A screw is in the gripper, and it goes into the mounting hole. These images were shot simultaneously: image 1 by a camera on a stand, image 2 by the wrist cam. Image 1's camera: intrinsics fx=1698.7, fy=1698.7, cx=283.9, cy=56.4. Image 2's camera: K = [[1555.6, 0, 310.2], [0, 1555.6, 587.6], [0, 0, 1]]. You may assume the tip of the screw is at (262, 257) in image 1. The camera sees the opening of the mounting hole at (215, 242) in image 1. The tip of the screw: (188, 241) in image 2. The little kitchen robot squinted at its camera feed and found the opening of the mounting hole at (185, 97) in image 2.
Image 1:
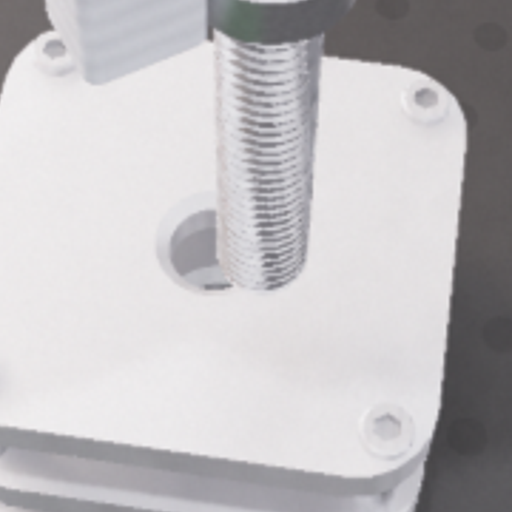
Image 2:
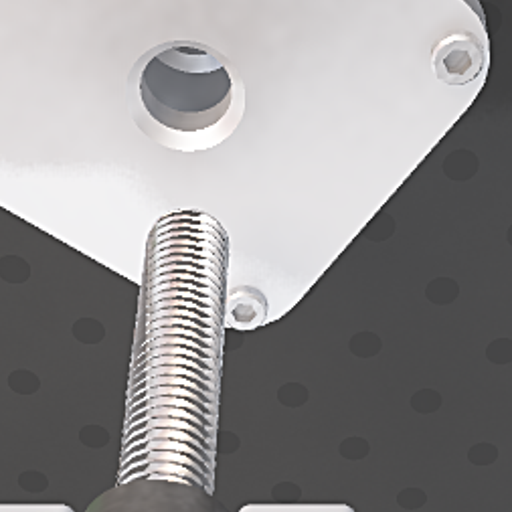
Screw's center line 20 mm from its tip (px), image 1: (265, 160)
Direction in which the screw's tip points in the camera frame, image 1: [-0.02, 0.58, 0.81]
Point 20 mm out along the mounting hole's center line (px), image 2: (175, 188)
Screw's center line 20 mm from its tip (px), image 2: (178, 345)
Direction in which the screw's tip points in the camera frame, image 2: [0.00, -0.72, 0.69]
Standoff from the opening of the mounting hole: 13.9 mm
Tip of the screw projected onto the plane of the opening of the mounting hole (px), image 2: (194, 178)
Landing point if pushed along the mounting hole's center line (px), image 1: (261, 315)

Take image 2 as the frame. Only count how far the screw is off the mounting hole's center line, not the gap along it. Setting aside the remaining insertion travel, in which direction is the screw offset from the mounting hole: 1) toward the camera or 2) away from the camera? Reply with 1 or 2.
2

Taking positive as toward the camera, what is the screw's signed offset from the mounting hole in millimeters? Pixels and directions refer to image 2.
-10.9 mm

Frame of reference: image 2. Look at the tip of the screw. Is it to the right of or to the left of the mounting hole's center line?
Right

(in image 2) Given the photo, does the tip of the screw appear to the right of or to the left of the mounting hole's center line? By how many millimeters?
2.1 mm right
